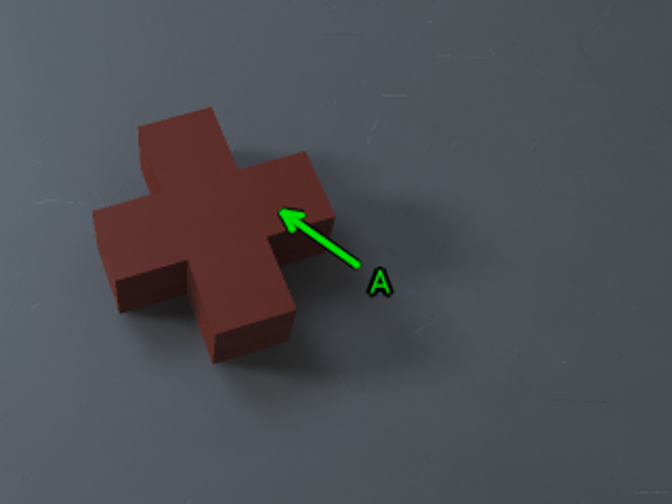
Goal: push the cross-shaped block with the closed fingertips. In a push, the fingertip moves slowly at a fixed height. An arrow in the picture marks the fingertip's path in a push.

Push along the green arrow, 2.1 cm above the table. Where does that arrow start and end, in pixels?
From (357, 264) to (283, 212)

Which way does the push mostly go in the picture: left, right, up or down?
left

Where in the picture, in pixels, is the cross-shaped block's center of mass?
(212, 232)

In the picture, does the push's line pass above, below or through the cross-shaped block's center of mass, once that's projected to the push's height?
Above it

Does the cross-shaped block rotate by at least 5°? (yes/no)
yes
